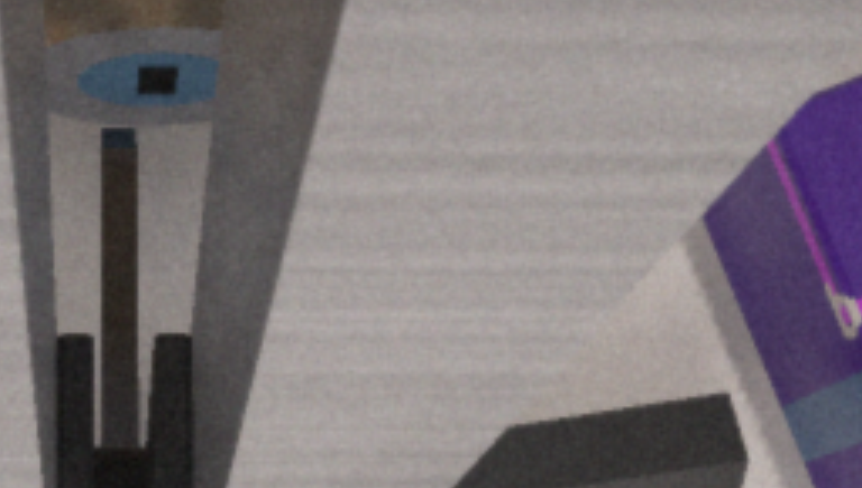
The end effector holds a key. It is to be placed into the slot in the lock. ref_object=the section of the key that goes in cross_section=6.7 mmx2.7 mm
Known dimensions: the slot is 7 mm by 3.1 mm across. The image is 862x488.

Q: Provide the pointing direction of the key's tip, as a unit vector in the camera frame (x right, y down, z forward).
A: [0.00, -0.97, 0.26]

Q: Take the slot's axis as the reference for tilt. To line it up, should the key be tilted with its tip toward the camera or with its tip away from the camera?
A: Tilt it 12° with its tip toward the camera.

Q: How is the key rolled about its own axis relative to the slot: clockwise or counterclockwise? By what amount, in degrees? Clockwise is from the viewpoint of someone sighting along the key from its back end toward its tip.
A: 0 degrees

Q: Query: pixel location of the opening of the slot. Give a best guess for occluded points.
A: (157, 80)

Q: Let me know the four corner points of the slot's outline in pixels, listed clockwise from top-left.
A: (138, 65), (179, 65), (175, 94), (136, 95)

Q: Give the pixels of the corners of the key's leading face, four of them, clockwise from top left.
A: (101, 127), (136, 127), (136, 139), (101, 139)

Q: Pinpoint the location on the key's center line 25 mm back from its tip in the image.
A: (119, 434)

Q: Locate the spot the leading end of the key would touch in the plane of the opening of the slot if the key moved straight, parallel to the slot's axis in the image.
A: (118, 81)

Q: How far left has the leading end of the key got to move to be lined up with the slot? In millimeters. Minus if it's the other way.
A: -3.1

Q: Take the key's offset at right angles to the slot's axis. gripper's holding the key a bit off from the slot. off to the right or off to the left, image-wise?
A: to the left

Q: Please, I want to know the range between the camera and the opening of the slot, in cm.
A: 15.8 cm
